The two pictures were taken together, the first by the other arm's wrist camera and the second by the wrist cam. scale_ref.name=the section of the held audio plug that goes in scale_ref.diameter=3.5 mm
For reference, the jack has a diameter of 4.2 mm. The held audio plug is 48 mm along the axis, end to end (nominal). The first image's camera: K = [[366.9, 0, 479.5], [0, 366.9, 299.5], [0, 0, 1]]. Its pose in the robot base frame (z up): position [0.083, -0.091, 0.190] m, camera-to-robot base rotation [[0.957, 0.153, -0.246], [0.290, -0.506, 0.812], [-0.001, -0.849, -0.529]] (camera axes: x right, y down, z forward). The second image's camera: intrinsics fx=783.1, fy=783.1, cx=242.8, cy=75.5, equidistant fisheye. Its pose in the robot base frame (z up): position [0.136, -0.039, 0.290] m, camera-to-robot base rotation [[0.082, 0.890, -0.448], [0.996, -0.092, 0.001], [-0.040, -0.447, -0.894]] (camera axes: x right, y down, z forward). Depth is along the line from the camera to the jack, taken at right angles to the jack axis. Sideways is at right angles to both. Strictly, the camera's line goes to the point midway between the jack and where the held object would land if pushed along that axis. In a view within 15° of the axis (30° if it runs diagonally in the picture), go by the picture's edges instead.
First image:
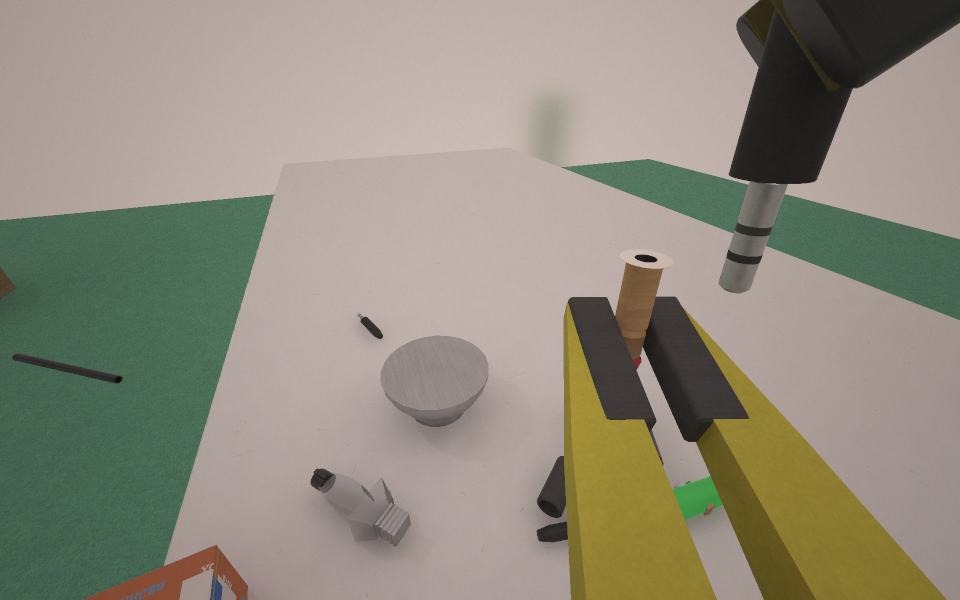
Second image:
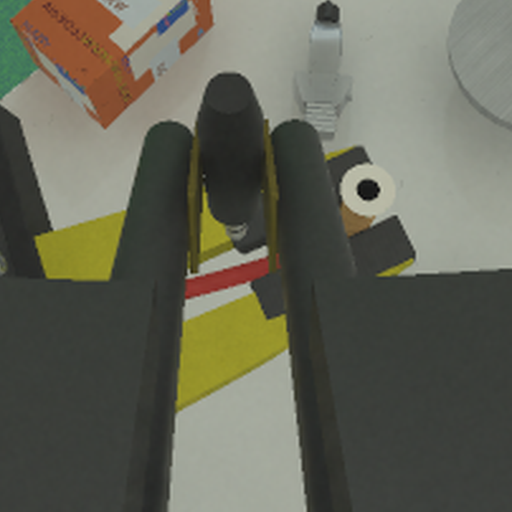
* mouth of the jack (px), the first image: (645, 258)
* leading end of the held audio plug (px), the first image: (732, 288)
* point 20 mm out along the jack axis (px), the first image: (671, 149)
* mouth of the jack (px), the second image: (368, 189)
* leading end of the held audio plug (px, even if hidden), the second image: (235, 230)
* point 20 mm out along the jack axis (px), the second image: (388, 146)
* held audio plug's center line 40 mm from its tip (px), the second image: (230, 123)
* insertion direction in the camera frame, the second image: [-0.01, 0.46, 0.89]
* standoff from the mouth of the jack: 6.2 mm
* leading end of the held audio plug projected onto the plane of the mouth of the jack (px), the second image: (235, 240)
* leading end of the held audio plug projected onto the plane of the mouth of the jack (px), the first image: (718, 328)
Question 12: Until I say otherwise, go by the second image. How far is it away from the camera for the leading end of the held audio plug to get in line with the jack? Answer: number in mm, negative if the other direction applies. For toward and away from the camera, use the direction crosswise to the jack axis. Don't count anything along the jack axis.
15.1
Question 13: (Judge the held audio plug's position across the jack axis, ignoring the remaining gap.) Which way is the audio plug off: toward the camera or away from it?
Toward the camera, 15.1 mm.
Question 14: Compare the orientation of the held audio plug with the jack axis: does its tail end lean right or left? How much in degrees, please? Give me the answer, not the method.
left, 1°
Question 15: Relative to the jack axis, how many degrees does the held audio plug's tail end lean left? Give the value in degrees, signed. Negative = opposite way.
1
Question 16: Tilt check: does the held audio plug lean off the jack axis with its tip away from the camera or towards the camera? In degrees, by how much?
towards, 2°
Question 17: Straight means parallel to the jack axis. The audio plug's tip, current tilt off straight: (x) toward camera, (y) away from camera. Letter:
x
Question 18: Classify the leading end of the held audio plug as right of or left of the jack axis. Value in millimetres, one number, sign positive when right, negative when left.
-20.0
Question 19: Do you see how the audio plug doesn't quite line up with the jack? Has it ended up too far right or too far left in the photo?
It's ended up too far left.
